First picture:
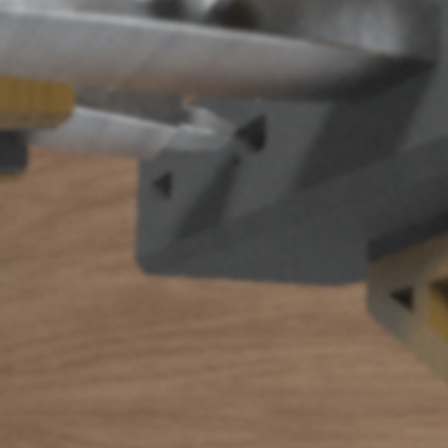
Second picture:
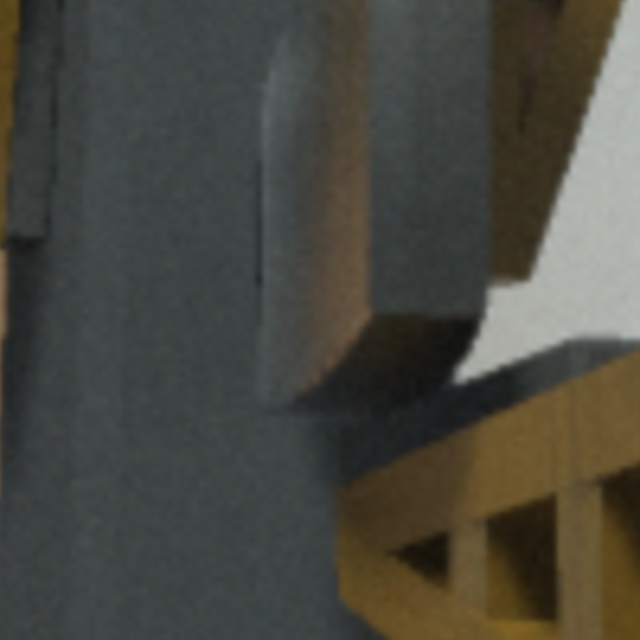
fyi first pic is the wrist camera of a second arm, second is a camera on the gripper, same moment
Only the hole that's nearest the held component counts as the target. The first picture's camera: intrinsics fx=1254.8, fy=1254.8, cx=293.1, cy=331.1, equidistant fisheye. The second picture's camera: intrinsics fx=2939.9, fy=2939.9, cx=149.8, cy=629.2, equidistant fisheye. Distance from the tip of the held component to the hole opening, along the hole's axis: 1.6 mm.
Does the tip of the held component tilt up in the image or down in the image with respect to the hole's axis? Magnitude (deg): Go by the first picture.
Down, 6 degrees
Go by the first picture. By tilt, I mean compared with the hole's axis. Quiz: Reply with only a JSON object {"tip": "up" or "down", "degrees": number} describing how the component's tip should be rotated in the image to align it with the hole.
{"tip": "up", "degrees": 6}
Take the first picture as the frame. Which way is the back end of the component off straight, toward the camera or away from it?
Away from the camera, by 5°.
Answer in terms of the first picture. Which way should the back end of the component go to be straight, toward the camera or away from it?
Toward the camera, by 5°.
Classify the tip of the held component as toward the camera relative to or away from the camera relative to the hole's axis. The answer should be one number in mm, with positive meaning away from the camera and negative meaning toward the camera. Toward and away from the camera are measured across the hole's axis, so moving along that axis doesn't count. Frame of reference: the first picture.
1.9
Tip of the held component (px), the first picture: x=227, y=137
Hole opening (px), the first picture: x=249, y=139
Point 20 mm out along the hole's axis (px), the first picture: x=45, y=120
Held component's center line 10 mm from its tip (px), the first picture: x=128, y=117
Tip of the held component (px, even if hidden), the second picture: x=292, y=276
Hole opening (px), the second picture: x=292, y=245
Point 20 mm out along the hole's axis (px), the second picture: x=403, y=155
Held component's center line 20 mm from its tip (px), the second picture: x=346, y=215
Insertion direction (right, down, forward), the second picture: [-0.19, 0.07, 0.98]
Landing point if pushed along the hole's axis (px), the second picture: x=284, y=282
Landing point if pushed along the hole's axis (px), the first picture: x=243, y=139
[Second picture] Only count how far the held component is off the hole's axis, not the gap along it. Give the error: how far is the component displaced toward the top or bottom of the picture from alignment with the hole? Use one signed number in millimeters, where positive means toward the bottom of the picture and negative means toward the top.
+1.9 mm
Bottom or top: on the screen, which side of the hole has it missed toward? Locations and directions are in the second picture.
bottom
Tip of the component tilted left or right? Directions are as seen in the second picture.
Right
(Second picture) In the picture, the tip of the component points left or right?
right
